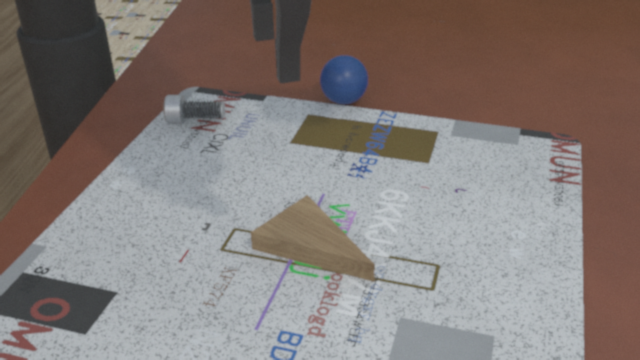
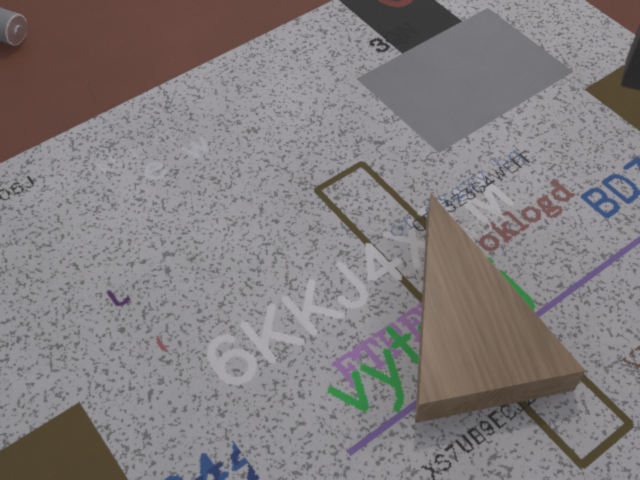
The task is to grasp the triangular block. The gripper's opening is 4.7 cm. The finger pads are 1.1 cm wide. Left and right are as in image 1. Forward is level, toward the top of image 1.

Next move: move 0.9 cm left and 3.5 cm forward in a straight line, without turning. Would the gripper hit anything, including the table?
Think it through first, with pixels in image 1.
Path of the gripper's tip: (275, 57) to (263, 31)
Height above the table: 14.3 cm to 14.3 cm
Nothing is in the way.
Answer: No.
